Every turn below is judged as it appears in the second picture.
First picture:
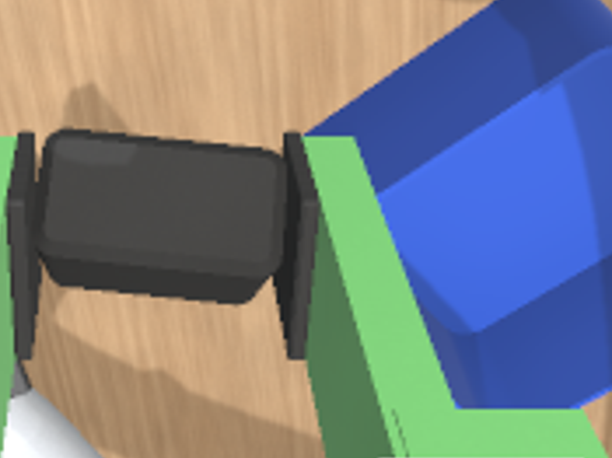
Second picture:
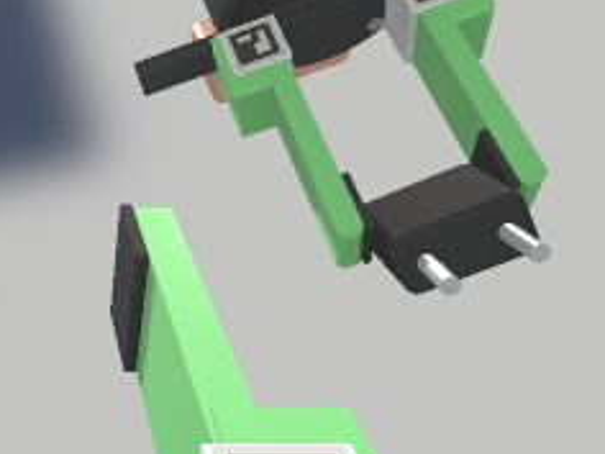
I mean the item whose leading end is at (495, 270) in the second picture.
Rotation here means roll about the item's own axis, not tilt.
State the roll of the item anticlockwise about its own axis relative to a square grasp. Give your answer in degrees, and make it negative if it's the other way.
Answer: 6

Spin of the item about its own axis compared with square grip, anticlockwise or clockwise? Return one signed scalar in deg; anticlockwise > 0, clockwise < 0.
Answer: 6
